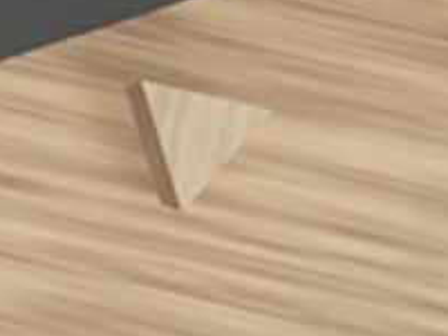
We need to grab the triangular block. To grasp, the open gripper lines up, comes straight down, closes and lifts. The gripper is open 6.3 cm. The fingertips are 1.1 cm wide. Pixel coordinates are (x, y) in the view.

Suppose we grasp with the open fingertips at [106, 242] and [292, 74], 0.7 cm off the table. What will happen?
It's held firmly, and lifts cleanly.
